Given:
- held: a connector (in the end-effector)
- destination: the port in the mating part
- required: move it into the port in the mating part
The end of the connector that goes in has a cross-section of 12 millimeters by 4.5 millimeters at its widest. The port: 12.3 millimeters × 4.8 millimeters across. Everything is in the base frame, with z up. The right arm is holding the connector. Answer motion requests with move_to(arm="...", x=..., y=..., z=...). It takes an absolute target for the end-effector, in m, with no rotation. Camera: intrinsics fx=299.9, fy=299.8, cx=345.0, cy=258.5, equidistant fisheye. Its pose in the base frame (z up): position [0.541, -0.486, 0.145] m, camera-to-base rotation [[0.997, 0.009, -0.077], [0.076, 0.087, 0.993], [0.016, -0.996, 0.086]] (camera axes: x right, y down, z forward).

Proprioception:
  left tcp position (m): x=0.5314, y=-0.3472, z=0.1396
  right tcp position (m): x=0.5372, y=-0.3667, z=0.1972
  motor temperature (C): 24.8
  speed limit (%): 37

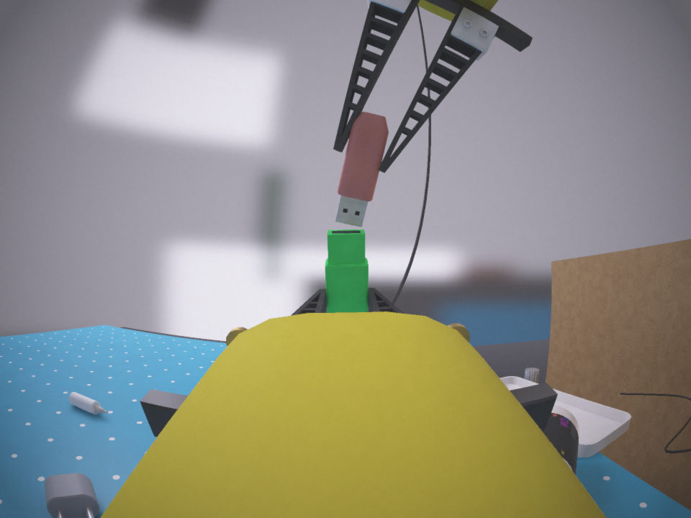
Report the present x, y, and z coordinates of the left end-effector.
x=0.5314, y=-0.3472, z=0.1396
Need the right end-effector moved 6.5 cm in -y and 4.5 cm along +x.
move_to(arm="right", x=0.5822, y=-0.4317, z=0.1972)
